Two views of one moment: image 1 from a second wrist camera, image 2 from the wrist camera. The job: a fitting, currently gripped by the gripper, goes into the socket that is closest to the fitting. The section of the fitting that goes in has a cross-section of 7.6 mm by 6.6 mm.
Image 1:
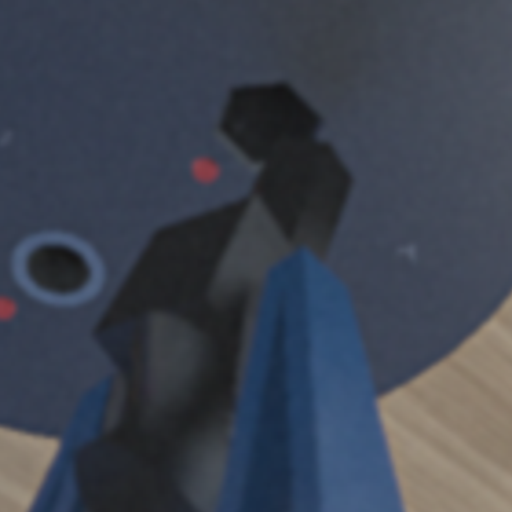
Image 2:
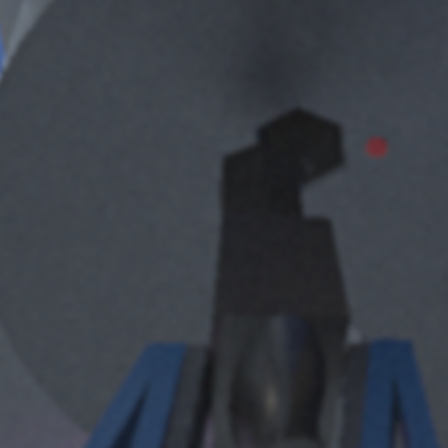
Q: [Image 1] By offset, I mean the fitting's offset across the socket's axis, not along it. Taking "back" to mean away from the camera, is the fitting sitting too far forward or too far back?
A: too far forward
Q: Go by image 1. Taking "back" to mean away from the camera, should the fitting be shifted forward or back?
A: back
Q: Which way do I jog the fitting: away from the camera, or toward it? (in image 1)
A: away
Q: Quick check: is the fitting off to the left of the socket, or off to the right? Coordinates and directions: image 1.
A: It's off to the right.
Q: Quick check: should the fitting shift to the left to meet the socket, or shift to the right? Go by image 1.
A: It should shift to the left.
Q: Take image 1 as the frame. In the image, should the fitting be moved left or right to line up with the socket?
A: Left
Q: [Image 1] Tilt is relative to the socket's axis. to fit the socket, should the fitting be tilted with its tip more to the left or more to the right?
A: left
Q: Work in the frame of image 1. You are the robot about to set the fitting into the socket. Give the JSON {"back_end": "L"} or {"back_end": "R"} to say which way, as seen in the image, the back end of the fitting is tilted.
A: {"back_end": "L"}
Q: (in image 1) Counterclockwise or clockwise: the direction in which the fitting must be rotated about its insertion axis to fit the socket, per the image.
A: counterclockwise
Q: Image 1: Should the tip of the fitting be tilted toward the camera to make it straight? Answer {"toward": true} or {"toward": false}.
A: {"toward": false}
